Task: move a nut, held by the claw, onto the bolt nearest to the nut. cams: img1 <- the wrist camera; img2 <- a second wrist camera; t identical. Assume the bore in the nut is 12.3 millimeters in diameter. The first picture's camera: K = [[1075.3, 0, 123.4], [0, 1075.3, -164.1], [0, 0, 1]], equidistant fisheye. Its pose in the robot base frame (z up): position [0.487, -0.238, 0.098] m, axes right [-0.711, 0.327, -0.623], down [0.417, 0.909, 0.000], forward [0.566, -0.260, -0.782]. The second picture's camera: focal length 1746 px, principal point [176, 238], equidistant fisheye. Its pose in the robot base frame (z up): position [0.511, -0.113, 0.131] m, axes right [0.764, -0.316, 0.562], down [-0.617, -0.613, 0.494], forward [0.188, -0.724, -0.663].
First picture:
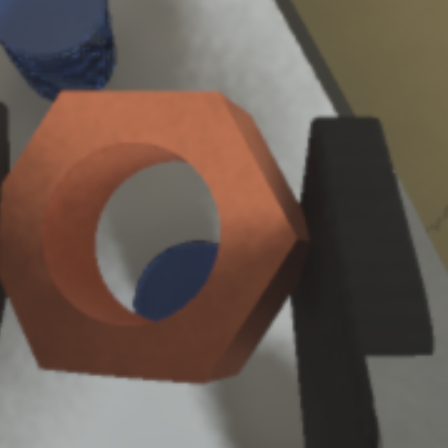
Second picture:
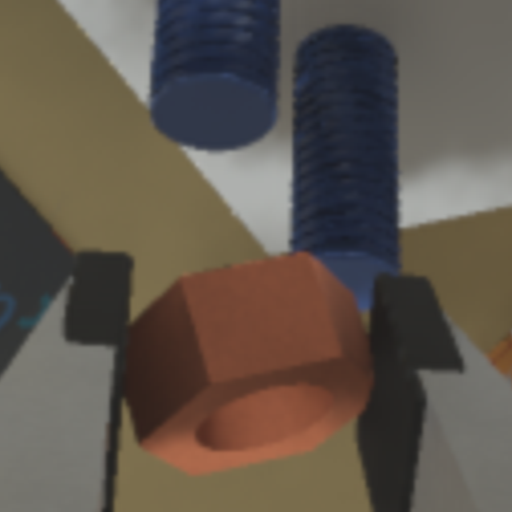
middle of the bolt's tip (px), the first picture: [200, 304]
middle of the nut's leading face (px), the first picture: [173, 242]
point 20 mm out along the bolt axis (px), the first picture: [212, 316]
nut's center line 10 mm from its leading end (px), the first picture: [129, 233]
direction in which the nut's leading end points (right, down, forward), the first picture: [0.33, 0.40, 0.85]
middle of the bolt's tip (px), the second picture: [212, 117]
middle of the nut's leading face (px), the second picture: [232, 315]
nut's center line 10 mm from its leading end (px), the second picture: [263, 417]
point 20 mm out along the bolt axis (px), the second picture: [201, 310]
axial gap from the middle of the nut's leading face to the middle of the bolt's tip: 17.3 mm
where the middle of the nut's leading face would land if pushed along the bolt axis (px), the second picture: [240, 153]
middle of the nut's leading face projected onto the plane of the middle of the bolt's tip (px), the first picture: [169, 245]
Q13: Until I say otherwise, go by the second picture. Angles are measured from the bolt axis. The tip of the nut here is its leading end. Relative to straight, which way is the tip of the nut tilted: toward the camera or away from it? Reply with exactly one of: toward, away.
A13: toward
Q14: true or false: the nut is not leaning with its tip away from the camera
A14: true
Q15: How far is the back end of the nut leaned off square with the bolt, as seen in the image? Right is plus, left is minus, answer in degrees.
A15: 18°
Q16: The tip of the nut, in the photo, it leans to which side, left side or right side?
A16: left
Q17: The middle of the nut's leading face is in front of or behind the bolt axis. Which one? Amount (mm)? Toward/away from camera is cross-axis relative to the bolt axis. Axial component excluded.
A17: behind, 5.5 mm
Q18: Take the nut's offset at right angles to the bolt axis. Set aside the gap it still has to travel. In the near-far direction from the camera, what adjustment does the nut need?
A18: Move it nearer the camera.
